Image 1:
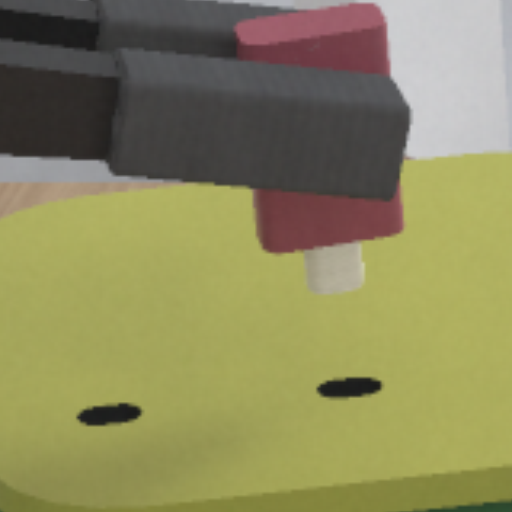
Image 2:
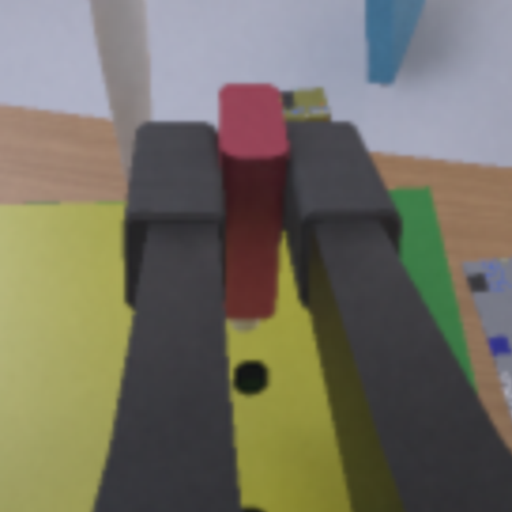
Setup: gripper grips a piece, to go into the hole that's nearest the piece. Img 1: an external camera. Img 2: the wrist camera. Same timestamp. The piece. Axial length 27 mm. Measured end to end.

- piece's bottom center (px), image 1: (335, 284)
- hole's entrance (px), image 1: (349, 387)
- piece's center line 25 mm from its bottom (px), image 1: (312, 45)
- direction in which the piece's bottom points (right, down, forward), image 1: [0.12, 0.95, 0.30]
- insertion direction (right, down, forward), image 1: [0.10, 0.97, 0.22]
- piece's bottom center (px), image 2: (243, 316)
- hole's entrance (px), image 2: (250, 377)
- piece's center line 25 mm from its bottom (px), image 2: (251, 135)
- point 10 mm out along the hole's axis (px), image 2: (246, 316)
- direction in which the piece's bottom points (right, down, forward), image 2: [0.00, 0.88, 0.47]
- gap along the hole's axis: 10.6 mm
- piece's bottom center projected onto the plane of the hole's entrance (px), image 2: (248, 380)
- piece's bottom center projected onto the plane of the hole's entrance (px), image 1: (343, 386)

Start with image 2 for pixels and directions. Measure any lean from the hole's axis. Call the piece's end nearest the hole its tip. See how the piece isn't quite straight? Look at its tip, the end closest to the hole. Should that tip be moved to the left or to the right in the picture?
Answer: Right

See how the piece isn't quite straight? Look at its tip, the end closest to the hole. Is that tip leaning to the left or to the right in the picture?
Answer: Left

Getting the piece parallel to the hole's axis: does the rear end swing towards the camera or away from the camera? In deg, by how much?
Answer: away, 2 deg

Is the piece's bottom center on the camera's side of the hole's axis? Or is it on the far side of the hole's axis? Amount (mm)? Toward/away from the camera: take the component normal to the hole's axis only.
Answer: camera's side, 0.5 mm

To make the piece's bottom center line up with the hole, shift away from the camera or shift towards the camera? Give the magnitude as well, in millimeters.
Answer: away, 0.5 mm

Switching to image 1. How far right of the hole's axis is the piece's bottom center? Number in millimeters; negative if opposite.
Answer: -0.6

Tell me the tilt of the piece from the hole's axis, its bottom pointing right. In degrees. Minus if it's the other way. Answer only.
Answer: 1
